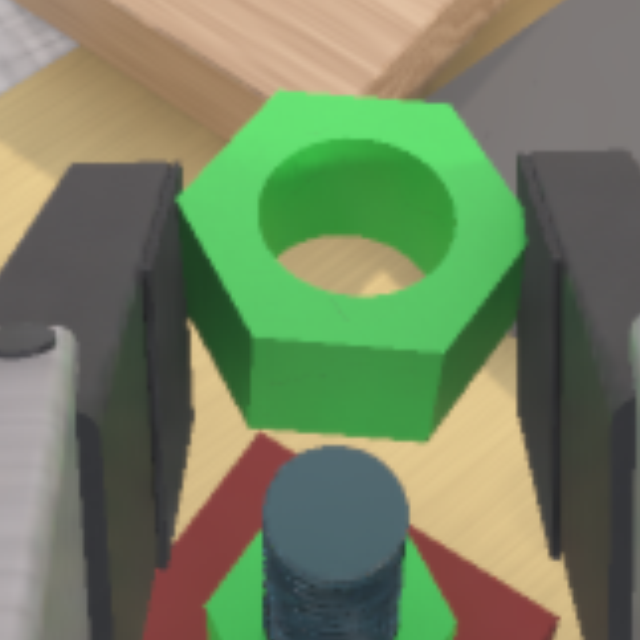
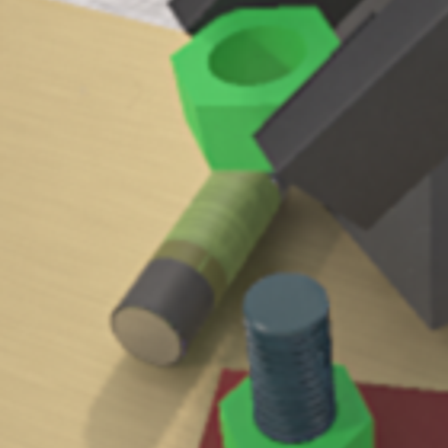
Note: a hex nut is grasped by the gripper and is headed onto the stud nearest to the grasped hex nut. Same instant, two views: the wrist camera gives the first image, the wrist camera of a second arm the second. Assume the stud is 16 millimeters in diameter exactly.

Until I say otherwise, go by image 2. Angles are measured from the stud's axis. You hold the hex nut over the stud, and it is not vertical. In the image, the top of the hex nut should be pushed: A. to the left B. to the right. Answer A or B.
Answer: B
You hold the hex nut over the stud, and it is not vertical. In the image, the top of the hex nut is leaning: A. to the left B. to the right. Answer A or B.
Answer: A
